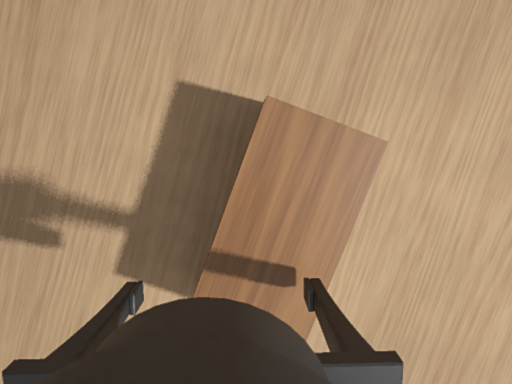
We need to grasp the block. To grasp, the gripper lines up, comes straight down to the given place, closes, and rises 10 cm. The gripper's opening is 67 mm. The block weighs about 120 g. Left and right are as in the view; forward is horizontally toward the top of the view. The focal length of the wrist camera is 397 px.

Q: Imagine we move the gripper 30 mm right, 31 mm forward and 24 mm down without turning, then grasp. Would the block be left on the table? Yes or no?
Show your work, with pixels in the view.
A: Open fingertips: [218, 205] and [360, 203]
Their height above the table: 19 mm
Way in: clear.
The fingers overlap it by 17 mm from their tips.
Width at the pads: 61 mm
Once gripped, the pads press on it about 20° from head-on.
Weight: about 120 g
Center of mass: [280, 223], 10 mm horizontally from the middle of where it's gripped
The pads can hold that.
Answer: No

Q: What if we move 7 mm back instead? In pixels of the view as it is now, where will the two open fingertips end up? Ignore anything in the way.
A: [144, 306] and [303, 303]

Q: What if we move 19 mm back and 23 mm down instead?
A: [157, 309] and [296, 306]

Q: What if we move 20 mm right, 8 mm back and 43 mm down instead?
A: [203, 273] and [329, 271]
